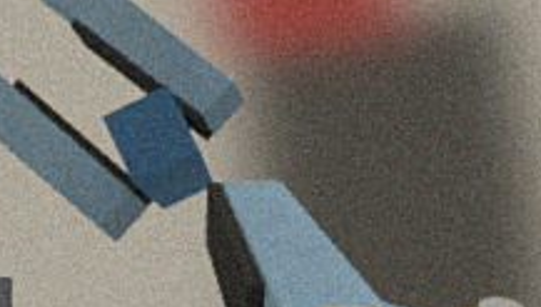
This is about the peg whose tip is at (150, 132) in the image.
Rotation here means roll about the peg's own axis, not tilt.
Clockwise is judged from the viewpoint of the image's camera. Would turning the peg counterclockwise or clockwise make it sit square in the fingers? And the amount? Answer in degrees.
22° counterclockwise

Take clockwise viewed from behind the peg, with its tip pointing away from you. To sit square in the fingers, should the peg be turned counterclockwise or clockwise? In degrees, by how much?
22° clockwise

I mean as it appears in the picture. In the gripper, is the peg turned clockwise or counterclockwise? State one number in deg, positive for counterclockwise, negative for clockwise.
-22
